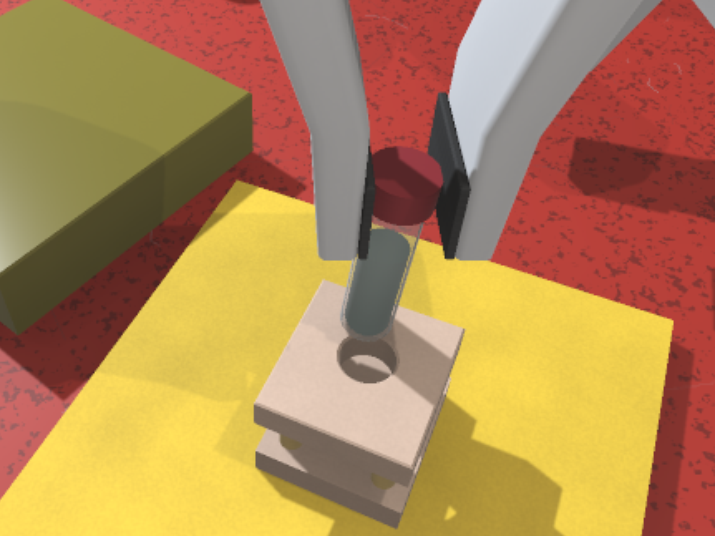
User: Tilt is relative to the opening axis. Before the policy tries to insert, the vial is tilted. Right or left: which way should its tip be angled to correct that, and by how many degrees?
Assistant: Right, 4.5 degrees

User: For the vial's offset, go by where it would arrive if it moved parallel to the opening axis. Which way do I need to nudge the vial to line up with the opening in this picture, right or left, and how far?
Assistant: Right, 1.4 mm

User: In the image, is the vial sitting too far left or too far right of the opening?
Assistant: Left

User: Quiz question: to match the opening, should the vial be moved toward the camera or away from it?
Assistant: Toward it

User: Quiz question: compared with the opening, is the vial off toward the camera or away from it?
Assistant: Away from it
